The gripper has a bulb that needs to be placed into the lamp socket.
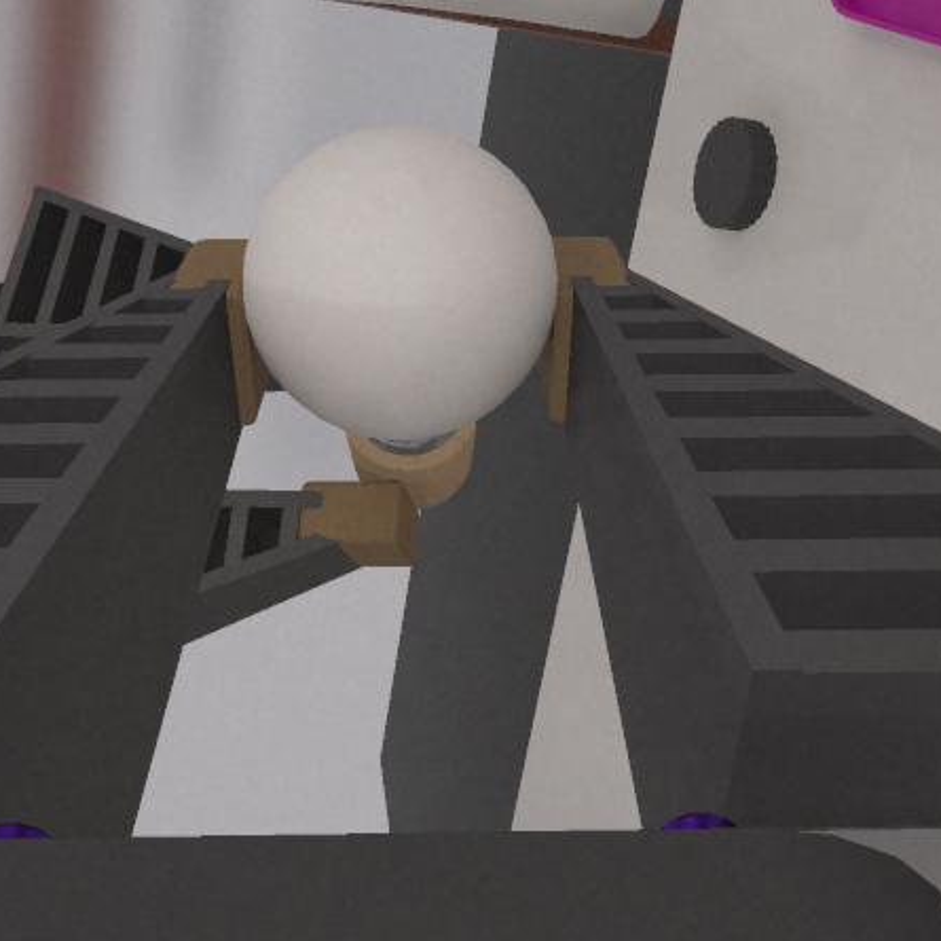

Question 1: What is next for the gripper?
It's lined up and straight, so guide it straight in.
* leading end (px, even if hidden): (409, 400)
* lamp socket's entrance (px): (409, 402)
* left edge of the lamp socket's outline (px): (354, 407)
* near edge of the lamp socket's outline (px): (413, 455)
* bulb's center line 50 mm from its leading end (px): (398, 234)
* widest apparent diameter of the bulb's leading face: 95 px
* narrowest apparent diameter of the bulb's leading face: 89 px
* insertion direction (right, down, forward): [-0.01, 0.52, 0.85]
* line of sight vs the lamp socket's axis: 22 degrees
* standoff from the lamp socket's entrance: 1.1 mm
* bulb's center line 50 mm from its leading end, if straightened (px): (397, 234)
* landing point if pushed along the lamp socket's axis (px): (409, 403)
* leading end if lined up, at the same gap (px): (409, 400)
